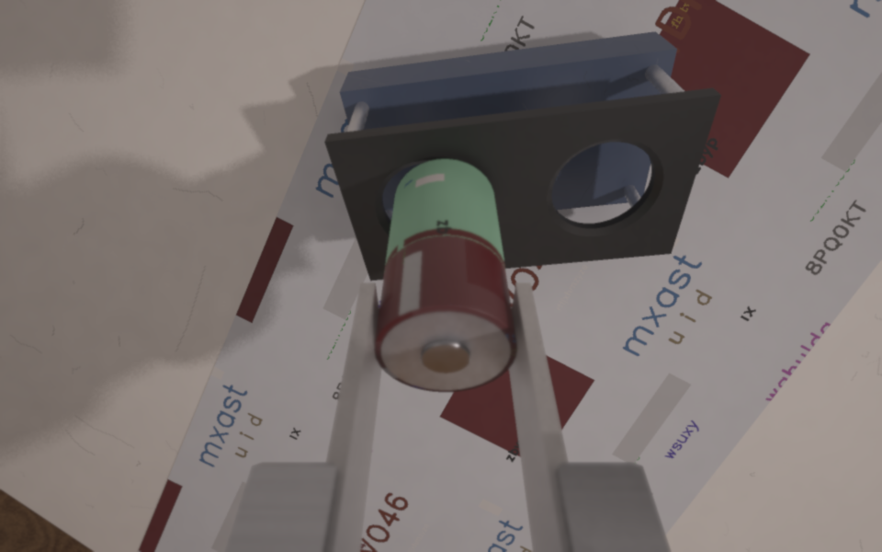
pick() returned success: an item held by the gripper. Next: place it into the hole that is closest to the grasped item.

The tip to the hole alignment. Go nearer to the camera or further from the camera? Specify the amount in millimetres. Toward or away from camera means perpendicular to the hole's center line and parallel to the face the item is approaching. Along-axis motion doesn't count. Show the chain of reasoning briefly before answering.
Tip at [444, 203], hole at [430, 209]
Gap along the axis ≈ 2.8 mm
Pushed straight in, it lands at [444, 199]
Its miss has a component of 11.1 px nearer to the camera
Scale that way ≈ 2.47 px/mm
Offset = 11.1 / 2.47 = 4.5 mm
=> Further, 4.5 mm
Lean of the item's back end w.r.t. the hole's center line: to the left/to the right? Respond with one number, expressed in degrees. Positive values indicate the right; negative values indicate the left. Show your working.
Tip at [444, 203]
50 mm back along its center line: [445, 318]
If it were straight, that would be at [445, 318]
The difference has a component of 0.0 px to the left
At about 4.02 px/mm, that's 0.0 / 4.02 = 0.0 mm
Its back end leans asin(0.0 / 50) = 0° that way
=> 0
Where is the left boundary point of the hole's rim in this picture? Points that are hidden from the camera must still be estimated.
[381, 209]
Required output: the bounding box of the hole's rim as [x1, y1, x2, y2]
[381, 166, 478, 247]
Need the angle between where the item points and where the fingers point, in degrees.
0 degrees
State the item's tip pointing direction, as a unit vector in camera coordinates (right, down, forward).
[0.00, -0.69, 0.72]
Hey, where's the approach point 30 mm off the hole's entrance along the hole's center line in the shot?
[427, 269]
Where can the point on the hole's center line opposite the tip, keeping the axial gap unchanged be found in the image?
[429, 214]
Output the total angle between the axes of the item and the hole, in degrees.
0 degrees
